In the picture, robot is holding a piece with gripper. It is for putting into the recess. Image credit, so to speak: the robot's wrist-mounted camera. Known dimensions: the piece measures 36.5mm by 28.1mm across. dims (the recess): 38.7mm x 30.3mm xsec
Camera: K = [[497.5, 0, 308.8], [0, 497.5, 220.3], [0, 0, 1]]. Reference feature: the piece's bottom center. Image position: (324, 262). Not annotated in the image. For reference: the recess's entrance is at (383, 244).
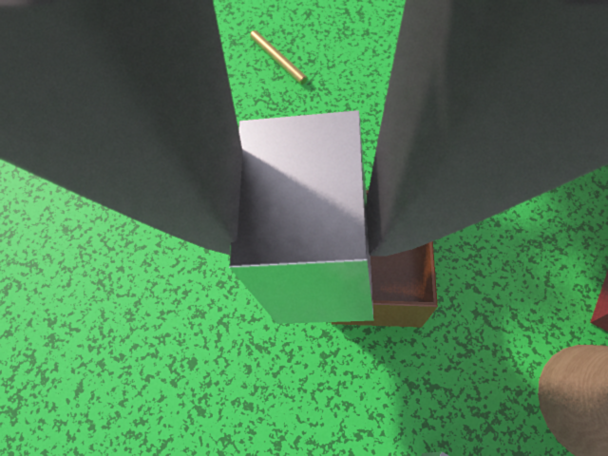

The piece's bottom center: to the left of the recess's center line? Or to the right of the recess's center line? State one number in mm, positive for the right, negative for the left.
-18
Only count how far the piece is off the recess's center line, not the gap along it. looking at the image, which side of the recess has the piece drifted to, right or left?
left
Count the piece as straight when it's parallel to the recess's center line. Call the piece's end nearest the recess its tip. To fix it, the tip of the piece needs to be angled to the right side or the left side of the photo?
It needs to be angled to the left side.
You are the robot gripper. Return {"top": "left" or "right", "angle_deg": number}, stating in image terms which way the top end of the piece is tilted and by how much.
{"top": "left", "angle_deg": 7}
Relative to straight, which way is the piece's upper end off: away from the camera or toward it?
Its upper end is off toward the camera.
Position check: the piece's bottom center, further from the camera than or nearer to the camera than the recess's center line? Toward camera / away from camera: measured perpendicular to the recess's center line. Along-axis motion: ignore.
nearer
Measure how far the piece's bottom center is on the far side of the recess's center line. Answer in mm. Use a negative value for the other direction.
-14
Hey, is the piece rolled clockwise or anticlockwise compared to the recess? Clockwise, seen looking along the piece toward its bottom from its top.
anticlockwise
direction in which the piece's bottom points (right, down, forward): [0.14, 0.42, 0.90]
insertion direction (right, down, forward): [0.02, 0.43, 0.90]
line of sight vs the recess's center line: 24°
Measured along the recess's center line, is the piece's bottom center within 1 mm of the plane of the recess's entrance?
no
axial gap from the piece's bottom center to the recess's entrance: 10 mm
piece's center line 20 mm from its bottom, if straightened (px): (324, 236)
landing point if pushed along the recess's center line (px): (323, 274)
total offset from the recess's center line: 23 mm
